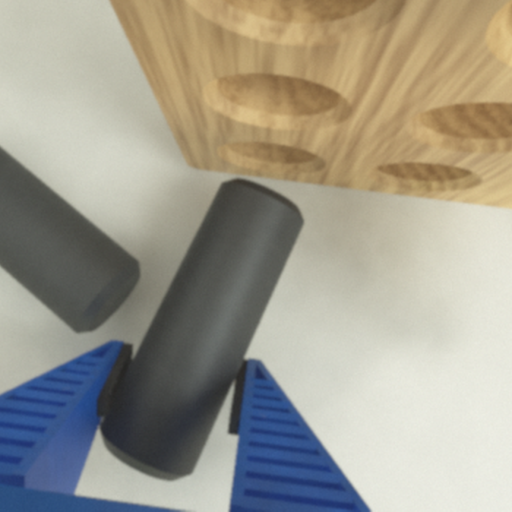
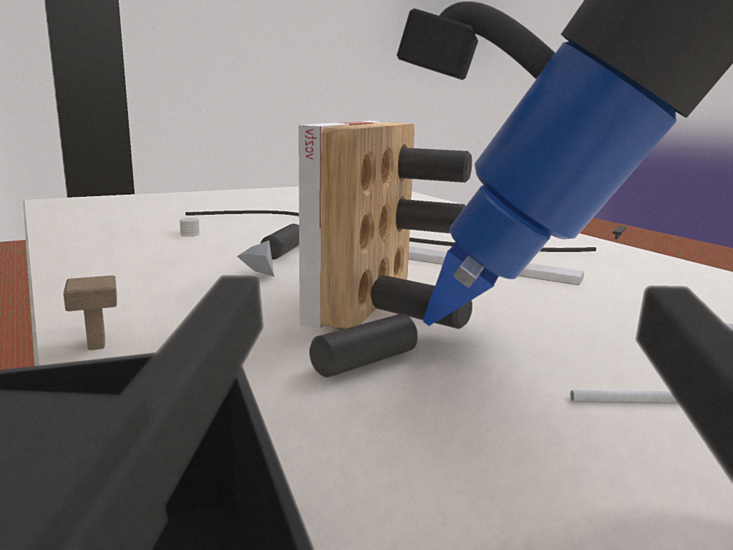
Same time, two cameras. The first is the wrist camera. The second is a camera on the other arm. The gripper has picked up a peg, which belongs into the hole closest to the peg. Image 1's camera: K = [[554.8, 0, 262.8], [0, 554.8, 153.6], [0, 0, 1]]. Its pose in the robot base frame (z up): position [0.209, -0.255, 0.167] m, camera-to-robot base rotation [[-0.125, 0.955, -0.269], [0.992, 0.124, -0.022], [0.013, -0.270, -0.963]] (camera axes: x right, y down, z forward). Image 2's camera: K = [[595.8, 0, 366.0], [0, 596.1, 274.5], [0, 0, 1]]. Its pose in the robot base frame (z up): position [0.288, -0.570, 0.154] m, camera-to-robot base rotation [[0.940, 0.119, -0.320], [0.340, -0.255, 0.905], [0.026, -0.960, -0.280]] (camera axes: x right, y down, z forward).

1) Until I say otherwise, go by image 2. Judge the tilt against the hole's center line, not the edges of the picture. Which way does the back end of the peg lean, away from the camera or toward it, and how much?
Toward the camera, 17 degrees.

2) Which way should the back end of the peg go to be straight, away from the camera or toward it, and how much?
Away from the camera, 17 degrees.

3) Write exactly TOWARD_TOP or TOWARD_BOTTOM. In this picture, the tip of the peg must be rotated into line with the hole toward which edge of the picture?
TOWARD_BOTTOM

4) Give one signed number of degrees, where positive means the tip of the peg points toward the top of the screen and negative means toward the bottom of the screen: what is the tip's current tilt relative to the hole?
4
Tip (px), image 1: [266, 195]
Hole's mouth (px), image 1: [271, 159]
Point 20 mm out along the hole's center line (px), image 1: [259, 249]
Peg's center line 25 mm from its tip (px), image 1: [215, 302]
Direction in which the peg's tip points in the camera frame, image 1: [0.42, -0.87, 0.27]
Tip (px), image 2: [378, 291]
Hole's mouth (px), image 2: [365, 289]
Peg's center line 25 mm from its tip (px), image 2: [414, 299]
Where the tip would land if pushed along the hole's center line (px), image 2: [365, 289]
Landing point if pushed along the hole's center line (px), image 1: [270, 159]

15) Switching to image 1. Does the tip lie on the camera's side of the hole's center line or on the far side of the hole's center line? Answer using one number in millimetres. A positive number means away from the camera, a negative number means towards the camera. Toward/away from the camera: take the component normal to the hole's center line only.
0
